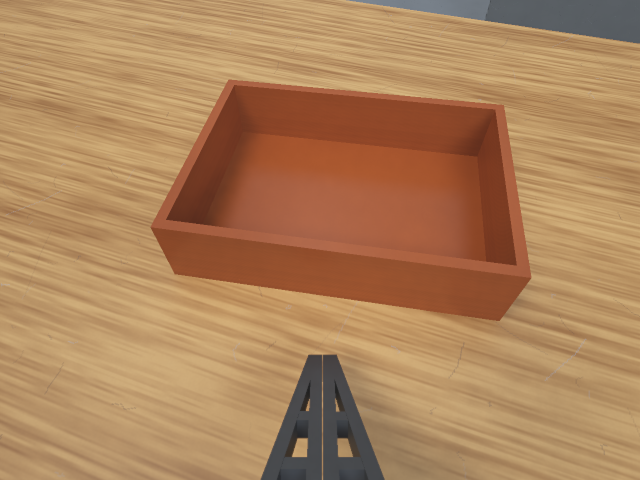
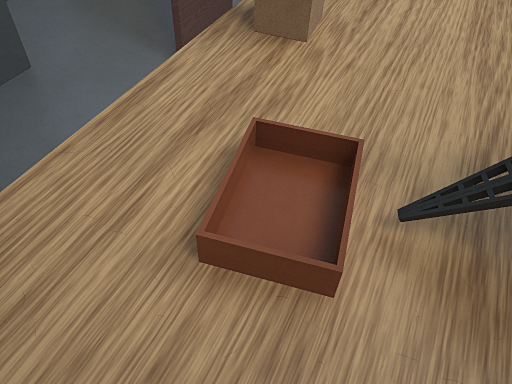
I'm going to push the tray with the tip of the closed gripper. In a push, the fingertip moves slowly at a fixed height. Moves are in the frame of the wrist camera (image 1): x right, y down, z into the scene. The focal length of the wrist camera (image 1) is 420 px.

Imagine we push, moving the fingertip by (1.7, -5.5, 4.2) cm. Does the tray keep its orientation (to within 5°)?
No.

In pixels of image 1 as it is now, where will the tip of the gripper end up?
(364, 194)

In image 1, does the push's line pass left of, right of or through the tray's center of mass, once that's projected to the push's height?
Right of it
